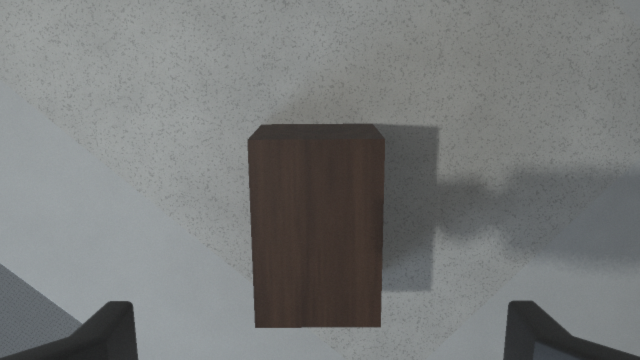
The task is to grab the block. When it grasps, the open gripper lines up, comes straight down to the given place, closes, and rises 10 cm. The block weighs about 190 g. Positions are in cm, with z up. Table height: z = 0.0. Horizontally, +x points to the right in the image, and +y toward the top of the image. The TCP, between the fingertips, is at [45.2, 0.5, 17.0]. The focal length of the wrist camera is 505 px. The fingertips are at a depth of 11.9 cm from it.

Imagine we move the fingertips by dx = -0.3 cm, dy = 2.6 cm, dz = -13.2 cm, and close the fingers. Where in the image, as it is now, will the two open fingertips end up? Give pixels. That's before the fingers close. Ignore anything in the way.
[222, 145] and [404, 145]

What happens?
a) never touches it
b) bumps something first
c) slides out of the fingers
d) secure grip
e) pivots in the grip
d

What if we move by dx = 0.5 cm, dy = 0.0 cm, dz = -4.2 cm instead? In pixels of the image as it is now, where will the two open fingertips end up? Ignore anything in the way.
[200, 270] and [473, 270]

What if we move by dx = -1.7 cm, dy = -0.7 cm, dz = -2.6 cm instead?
[113, 317] and [412, 316]

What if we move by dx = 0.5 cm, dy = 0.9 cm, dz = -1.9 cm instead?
[177, 276] and [501, 275]

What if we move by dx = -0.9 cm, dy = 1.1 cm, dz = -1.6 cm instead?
[119, 272] and [452, 272]

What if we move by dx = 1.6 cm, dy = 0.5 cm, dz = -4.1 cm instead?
[232, 257] and [510, 256]
